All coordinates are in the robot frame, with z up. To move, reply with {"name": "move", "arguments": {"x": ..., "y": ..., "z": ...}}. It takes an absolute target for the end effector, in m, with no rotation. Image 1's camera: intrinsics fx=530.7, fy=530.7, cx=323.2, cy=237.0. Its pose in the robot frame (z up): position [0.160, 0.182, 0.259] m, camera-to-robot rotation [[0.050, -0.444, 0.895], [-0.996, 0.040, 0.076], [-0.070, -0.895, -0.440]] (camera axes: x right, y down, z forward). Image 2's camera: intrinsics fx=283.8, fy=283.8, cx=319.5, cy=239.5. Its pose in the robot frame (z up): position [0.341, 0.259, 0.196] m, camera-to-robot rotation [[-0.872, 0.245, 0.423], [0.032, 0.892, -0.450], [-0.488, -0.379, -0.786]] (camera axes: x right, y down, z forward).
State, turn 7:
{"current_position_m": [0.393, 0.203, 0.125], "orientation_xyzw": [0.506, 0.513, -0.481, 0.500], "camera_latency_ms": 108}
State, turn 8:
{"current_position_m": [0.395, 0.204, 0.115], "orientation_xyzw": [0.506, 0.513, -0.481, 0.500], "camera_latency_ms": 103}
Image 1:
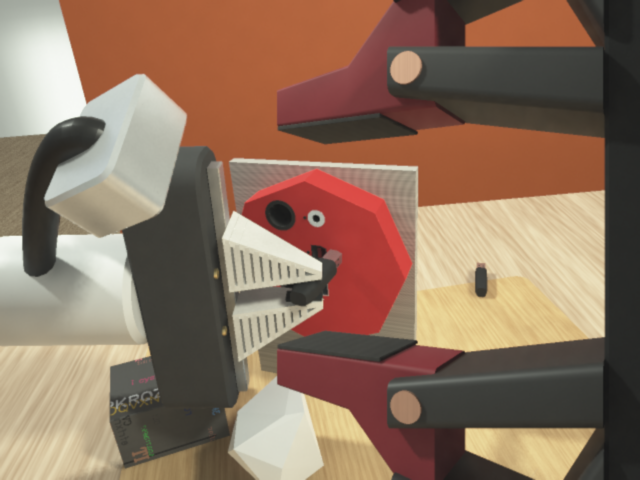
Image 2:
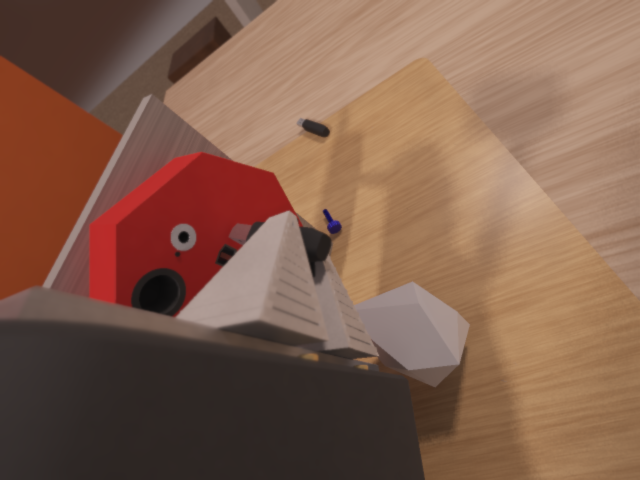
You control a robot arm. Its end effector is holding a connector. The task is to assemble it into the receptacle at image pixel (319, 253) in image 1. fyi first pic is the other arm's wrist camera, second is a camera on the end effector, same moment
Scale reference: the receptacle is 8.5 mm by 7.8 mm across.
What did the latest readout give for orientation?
[0.506, 0.513, -0.481, 0.500]
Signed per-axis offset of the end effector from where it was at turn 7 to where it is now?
[0.002, 0.001, -0.010]
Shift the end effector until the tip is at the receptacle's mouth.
{"name": "move", "arguments": {"x": 0.400, "y": 0.214, "z": 0.115}}
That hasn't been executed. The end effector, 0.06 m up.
{"name": "move", "arguments": {"x": 0.395, "y": 0.204, "z": 0.175}}
